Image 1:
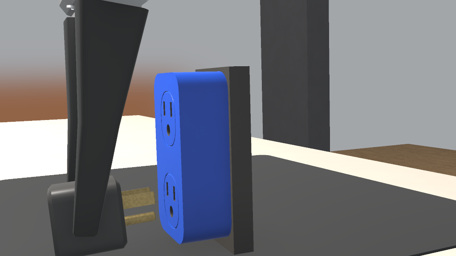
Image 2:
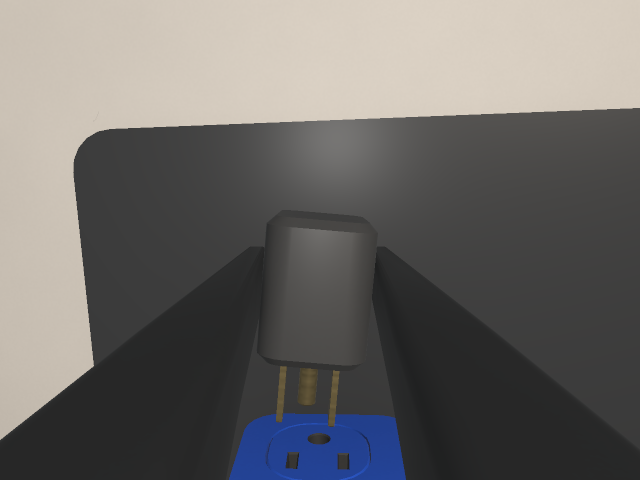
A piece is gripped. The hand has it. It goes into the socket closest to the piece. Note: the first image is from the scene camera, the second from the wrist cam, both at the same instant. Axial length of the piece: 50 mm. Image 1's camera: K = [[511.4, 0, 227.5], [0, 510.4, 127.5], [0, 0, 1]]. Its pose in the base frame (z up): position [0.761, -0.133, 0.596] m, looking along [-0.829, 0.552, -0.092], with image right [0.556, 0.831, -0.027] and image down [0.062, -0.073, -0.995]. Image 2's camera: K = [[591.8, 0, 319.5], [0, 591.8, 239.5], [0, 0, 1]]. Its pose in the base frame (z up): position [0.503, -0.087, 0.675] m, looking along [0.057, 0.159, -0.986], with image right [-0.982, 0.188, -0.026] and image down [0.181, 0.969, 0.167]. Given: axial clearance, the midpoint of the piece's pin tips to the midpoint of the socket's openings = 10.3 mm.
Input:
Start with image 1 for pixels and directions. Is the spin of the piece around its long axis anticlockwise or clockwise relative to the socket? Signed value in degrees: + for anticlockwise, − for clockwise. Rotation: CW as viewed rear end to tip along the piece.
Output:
+2

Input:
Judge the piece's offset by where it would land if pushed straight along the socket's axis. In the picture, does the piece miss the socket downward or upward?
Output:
It misses downward in the picture.

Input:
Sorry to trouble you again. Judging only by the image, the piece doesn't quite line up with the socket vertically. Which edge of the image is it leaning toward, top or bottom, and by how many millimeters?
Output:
Bottom, 1.0 mm

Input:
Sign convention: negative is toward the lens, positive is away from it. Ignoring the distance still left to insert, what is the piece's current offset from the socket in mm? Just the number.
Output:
-3.2

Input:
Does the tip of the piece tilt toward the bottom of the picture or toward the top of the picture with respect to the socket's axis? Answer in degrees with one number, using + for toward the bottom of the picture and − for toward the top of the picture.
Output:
-3

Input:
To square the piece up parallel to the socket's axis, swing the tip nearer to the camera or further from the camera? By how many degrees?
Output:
further, 5 degrees

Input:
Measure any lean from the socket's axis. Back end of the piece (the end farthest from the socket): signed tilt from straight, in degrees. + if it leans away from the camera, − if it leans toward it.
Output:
5°
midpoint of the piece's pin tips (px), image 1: (153, 204)
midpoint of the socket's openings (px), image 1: (171, 200)
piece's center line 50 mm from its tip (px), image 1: (52, 222)
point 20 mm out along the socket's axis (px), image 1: (133, 205)
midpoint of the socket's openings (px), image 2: (318, 450)
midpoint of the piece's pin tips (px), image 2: (305, 412)
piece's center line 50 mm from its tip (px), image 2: (322, 217)
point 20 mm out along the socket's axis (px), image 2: (318, 376)
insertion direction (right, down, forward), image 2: [0.00, 0.99, 0.17]
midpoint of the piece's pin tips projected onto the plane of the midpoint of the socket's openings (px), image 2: (305, 449)
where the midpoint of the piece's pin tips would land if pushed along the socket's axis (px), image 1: (172, 202)

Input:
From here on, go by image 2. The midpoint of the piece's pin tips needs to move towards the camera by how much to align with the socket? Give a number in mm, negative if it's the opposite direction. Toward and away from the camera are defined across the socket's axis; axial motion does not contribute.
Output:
+0.3

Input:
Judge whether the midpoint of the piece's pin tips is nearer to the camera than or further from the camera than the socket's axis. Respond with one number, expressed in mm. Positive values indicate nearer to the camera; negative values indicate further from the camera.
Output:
-0.3
